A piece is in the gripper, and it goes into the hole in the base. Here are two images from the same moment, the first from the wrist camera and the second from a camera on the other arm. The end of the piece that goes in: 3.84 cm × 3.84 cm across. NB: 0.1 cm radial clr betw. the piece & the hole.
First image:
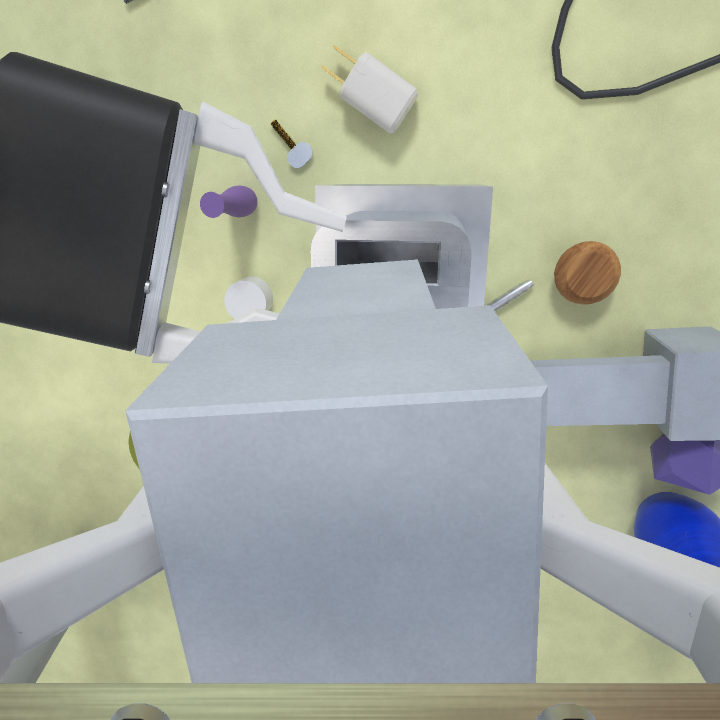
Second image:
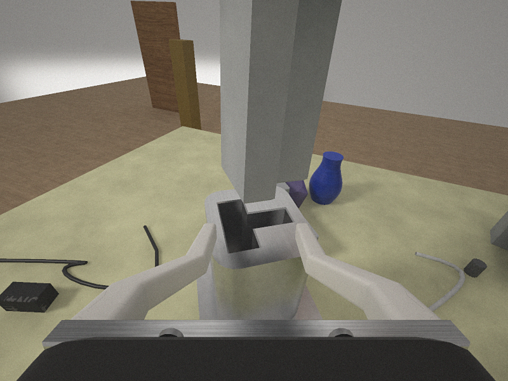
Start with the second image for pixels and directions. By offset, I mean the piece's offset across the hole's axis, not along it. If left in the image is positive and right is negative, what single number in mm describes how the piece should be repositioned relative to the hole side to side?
+4.1 mm
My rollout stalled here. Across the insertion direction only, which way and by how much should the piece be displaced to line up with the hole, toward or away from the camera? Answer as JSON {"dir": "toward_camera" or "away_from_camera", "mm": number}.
{"dir": "away_from_camera", "mm": 3.3}
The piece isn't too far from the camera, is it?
No, it isn't.
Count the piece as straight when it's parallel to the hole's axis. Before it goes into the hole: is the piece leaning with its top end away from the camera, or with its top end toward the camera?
away
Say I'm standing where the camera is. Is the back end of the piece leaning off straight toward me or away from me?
Away
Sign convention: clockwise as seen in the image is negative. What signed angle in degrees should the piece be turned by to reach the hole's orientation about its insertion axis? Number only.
-5
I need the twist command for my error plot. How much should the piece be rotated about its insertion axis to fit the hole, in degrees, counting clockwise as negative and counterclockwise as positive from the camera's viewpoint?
-5°
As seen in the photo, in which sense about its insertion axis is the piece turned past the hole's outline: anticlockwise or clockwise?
anticlockwise
